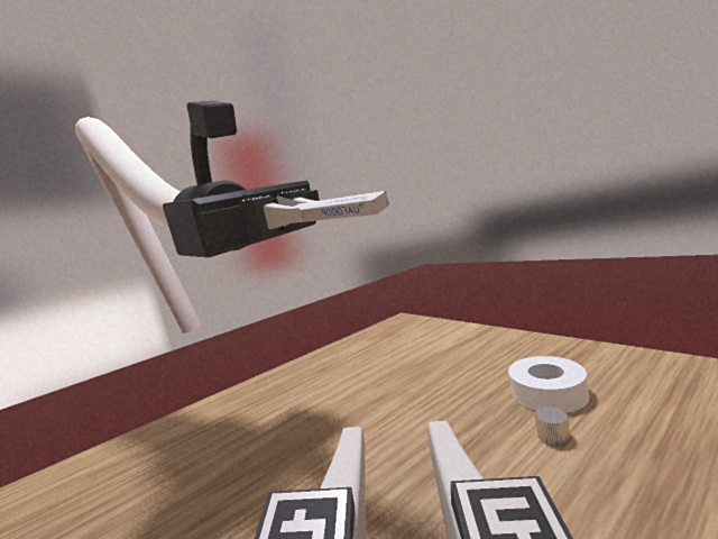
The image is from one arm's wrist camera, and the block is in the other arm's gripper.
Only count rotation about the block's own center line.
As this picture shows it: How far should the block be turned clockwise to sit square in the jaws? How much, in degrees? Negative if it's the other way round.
11

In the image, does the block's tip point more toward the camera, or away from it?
Toward
